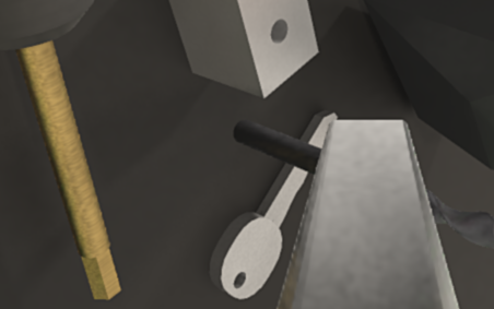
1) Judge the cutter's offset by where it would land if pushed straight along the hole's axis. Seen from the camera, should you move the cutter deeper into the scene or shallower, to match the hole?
Deeper
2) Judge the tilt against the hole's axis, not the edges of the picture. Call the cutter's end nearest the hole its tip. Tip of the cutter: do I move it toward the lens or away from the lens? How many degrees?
Toward the lens, 14°
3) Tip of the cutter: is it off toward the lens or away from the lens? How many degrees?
Away from the lens, 14°
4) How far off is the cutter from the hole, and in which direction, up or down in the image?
19 mm down
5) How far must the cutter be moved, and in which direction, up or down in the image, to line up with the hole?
19 mm up
